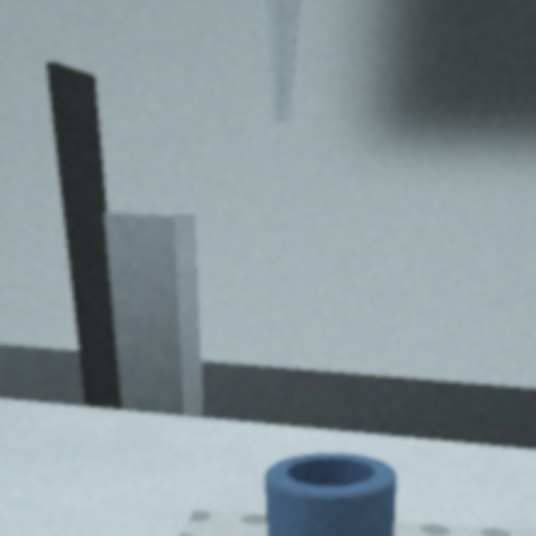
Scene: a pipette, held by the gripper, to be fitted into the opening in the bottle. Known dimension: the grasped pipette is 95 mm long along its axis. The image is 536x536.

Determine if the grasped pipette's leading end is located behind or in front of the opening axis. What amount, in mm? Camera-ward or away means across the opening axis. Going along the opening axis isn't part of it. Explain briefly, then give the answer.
Tip at (281, 120), opening at (330, 471)
Gap along the axis ≈ 41.2 mm
Pushed straight in, it lands at (290, 479)
Its miss has a component of 7.2 px toward the viewer
Scale that way ≈ 2.4 px/mm
Offset = 7.2 / 2.4 = 3.0 mm
Final answer: 3.0 mm in front
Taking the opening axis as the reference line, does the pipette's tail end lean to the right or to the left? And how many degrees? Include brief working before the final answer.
Tip at (281, 120)
10 mm back along its center line: (281, 7)
If it were straight, that would be at (278, 6)
The difference has a component of 2.5 px to the right
At about 9.68 px/mm, that's 2.5 / 9.68 = 0.3 mm
Its tail end leans asin(0.3 / 10) = 2° that way, so its tip points to the left
Final answer: 2 degrees right
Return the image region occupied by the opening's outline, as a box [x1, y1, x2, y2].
[286, 458, 374, 486]
